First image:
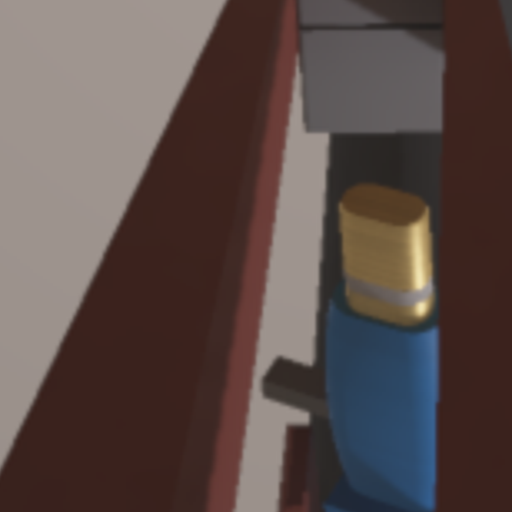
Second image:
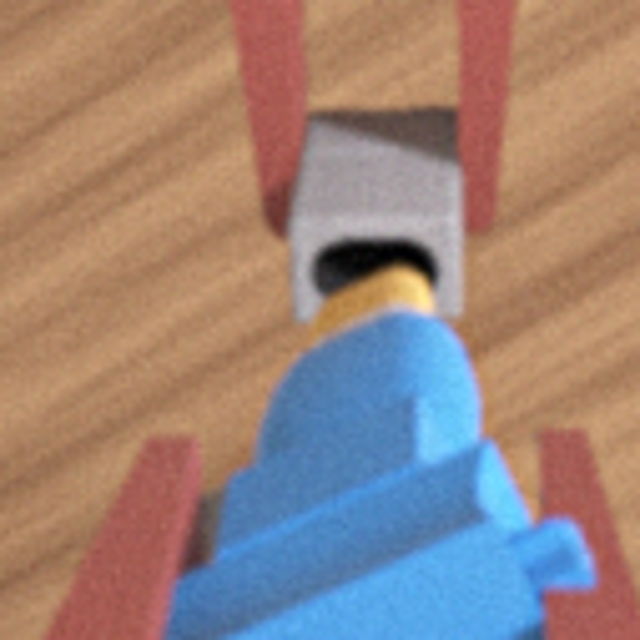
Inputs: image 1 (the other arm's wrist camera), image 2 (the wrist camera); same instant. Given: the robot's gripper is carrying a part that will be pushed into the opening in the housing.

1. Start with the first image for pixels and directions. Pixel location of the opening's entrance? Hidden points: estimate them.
[377, 99]
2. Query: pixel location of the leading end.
[383, 204]
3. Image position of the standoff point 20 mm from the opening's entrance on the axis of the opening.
[383, 241]
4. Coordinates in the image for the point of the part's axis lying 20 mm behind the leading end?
[394, 360]
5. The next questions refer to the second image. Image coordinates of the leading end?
[371, 311]
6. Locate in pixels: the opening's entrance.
[374, 272]
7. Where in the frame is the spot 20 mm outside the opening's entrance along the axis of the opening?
[362, 395]
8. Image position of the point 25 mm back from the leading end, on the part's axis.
[366, 439]
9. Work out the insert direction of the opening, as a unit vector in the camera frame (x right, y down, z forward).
[-0.02, -0.32, 0.95]
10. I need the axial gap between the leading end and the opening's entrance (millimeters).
11.7
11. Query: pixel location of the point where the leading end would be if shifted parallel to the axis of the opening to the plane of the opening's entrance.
[378, 243]
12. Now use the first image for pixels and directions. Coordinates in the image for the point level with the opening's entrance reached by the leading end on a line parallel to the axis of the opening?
[380, 118]
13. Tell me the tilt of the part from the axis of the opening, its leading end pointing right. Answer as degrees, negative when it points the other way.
-1
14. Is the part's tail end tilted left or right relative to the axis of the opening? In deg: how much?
1° right
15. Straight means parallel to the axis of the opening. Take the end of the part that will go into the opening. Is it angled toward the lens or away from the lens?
Away from the lens
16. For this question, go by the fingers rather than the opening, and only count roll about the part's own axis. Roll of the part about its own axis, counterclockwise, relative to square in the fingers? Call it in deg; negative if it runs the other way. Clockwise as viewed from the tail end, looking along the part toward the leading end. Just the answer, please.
24
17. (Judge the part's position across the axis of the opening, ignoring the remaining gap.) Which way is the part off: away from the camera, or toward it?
toward
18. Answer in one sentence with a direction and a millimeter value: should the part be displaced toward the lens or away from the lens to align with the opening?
It should be displaced 2.6 mm away from the lens.
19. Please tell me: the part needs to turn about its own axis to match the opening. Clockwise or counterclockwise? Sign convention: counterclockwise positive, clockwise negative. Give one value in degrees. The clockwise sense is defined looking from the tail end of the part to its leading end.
-24
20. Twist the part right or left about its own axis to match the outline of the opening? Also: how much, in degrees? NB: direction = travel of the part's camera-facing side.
24° right
